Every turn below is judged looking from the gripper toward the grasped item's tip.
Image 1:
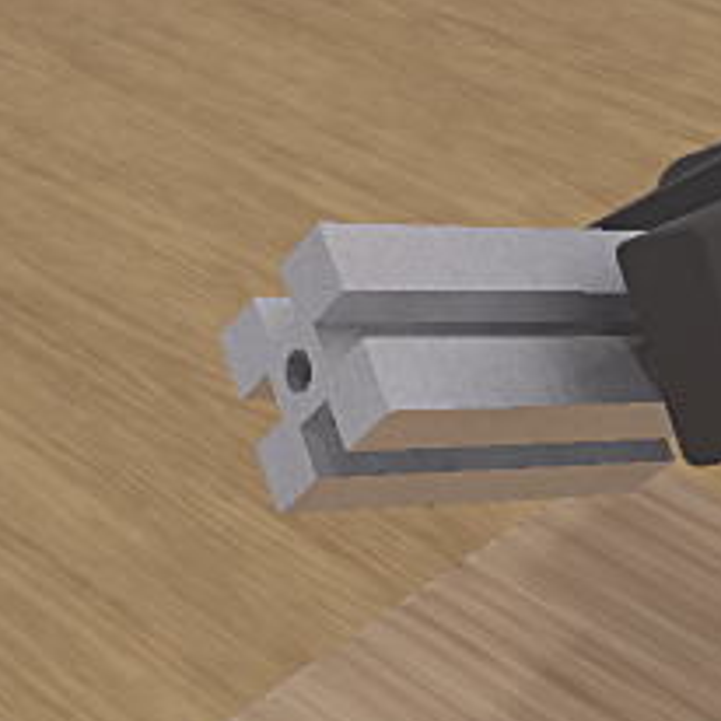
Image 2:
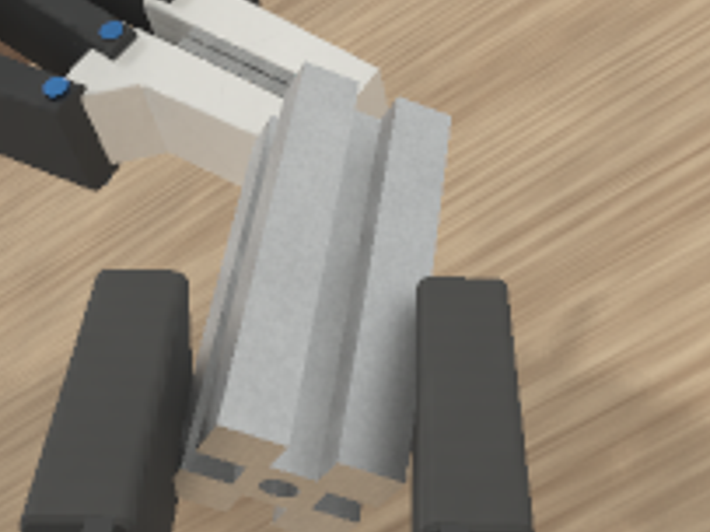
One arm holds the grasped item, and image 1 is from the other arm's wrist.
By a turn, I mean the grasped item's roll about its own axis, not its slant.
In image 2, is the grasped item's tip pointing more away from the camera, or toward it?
Away
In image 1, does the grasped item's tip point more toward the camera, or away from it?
Toward
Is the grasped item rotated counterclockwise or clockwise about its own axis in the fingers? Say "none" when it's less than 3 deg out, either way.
Clockwise
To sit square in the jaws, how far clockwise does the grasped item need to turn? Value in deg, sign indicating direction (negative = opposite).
-21
